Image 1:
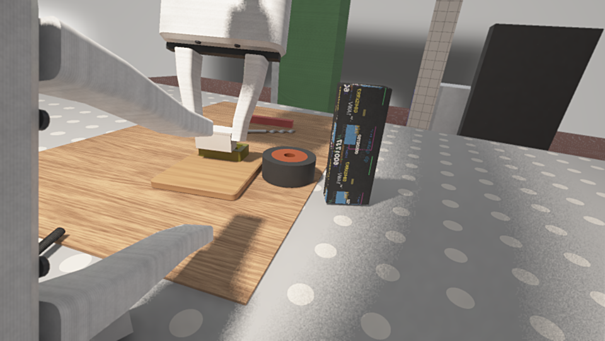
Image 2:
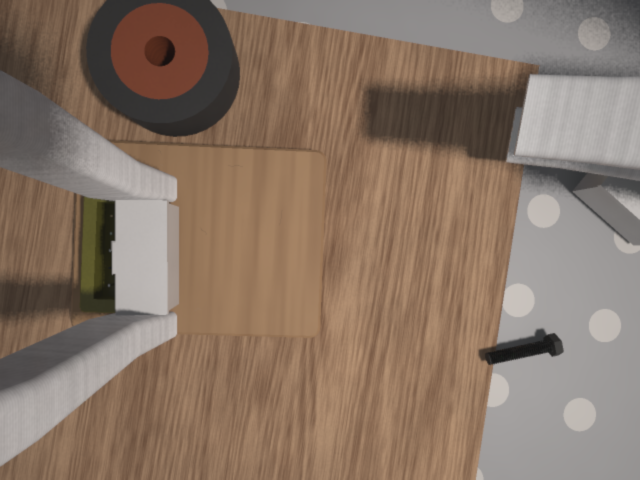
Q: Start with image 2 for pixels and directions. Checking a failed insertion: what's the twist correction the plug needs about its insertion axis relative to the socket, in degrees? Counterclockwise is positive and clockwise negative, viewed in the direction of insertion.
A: -2°

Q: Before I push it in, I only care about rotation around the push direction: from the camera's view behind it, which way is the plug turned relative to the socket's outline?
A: Counterclockwise

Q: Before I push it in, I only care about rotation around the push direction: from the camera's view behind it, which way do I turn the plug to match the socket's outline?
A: Clockwise

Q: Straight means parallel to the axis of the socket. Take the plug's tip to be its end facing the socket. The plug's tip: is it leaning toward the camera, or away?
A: away

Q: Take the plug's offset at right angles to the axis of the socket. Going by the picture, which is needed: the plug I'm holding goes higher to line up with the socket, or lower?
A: higher

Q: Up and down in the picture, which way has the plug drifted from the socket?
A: Down

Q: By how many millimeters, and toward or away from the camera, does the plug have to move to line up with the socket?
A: 14.0 mm away from the camera.
